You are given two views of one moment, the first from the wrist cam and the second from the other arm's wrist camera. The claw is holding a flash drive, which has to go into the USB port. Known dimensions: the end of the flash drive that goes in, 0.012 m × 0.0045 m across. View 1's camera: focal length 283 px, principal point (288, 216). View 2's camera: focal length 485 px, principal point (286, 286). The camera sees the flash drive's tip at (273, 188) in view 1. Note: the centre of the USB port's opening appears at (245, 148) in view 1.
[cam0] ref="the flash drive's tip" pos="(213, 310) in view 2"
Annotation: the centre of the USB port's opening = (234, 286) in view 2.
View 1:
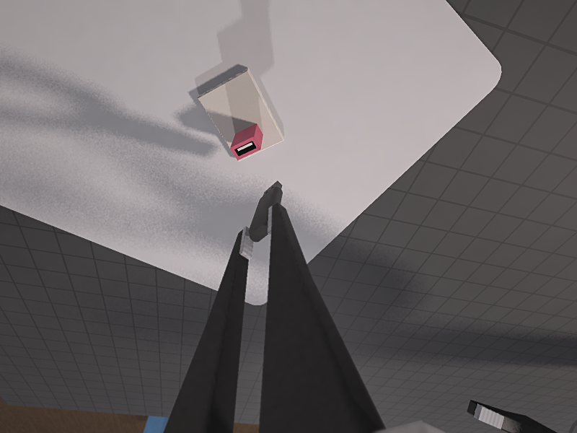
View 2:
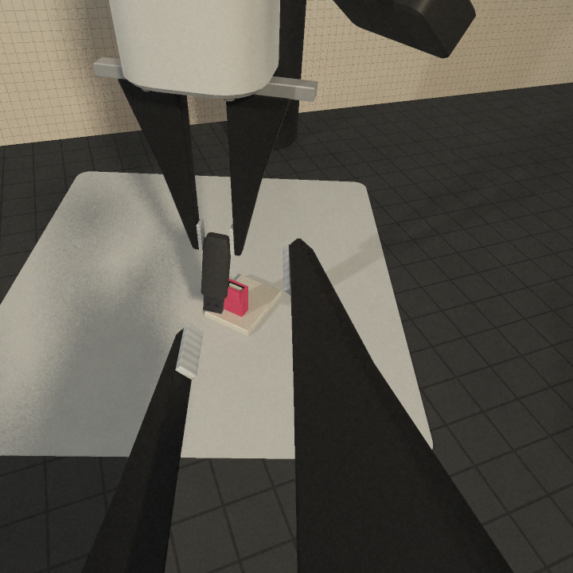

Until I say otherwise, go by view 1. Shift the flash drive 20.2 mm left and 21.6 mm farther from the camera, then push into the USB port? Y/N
No. That move goes the wrong way. Tilt the flash drive's rear end 6° right and 8° farther from the camera, pivoting on its tip. Turn it 18° clockwise, as seen from its rear end. Shift the flash drive 20.2 mm left and 21.6 mm closer to the camera. Then guide it straight in.
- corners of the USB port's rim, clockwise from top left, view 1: (234, 149), (252, 140), (256, 148), (238, 156)
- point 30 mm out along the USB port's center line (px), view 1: (238, 173)
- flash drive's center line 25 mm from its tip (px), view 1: (268, 206)
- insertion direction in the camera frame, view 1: [-0.01, -0.61, 0.79]
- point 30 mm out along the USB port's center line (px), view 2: (234, 250)
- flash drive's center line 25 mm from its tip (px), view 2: (215, 276)
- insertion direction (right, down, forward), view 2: [-0.05, 0.74, 0.67]
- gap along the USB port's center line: 4.1 mm
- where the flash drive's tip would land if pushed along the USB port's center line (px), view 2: (213, 314)
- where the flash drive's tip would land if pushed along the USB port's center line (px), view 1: (273, 185)
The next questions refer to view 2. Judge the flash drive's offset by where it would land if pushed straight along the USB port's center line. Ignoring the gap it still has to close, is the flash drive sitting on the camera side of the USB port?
Yes
